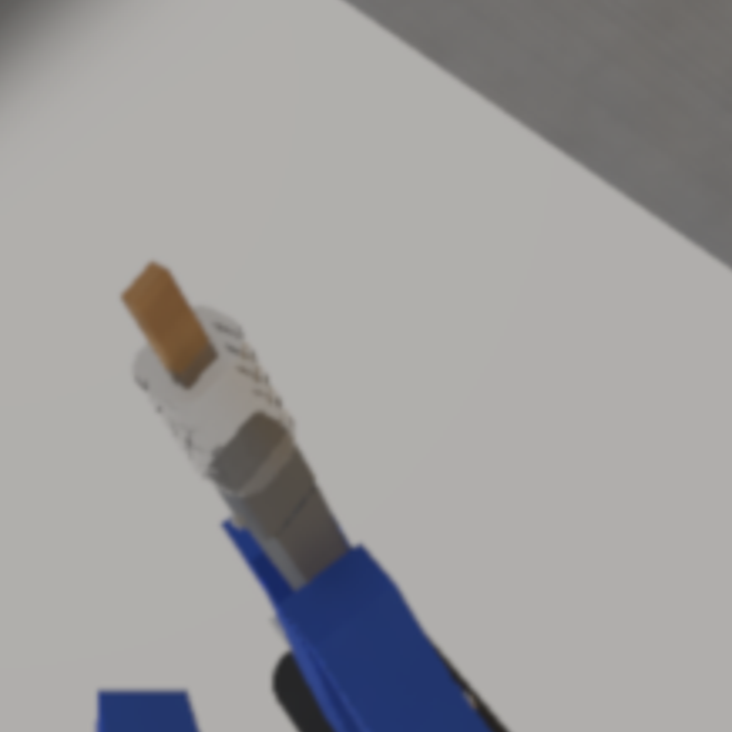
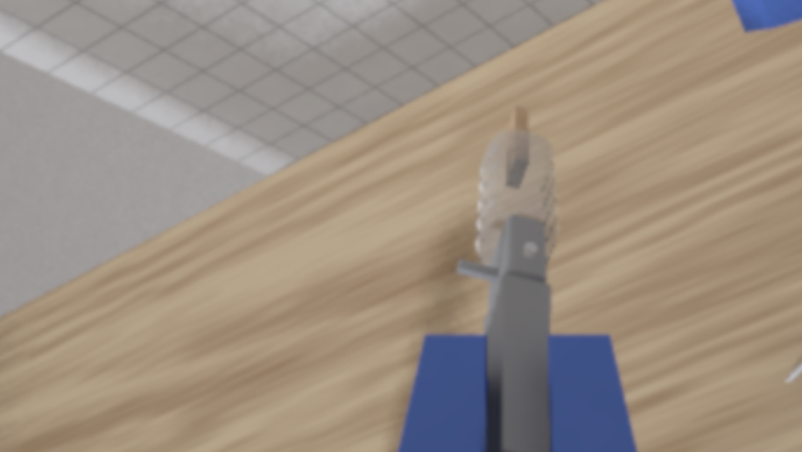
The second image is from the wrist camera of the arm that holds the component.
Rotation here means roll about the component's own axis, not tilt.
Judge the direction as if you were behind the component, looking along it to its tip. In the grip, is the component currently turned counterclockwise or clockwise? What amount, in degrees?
17 degrees clockwise
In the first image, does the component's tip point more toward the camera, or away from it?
toward
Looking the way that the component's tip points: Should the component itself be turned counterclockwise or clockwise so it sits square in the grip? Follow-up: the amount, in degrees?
17 degrees counterclockwise
